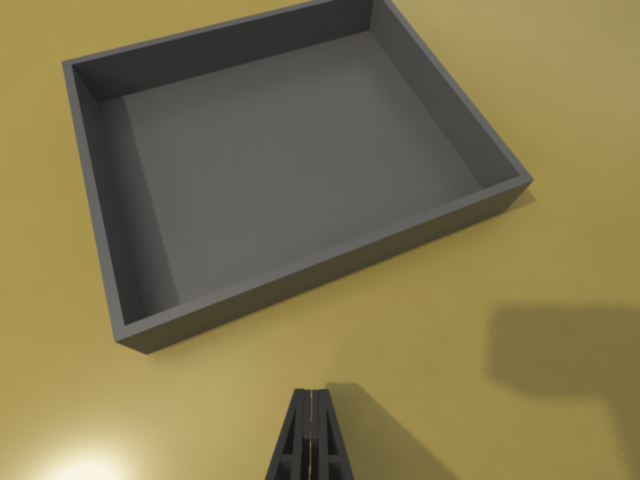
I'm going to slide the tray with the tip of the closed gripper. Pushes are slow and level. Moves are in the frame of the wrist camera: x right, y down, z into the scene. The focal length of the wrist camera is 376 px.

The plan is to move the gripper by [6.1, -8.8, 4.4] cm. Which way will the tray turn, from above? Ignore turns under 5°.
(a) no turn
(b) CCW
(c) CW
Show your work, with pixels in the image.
The push goes from [311, 410] to [448, 173].
In the image, it goes mostly up.
The center of mass is at [283, 145]. Projected to the push's height, it's at [282, 135].
The push's line passes right of the center of mass.
Pushing up, right of the center of mass, turns it counterclockwise.
Answer: b

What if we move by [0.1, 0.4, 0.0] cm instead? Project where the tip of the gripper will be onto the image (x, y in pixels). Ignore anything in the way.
[314, 420]
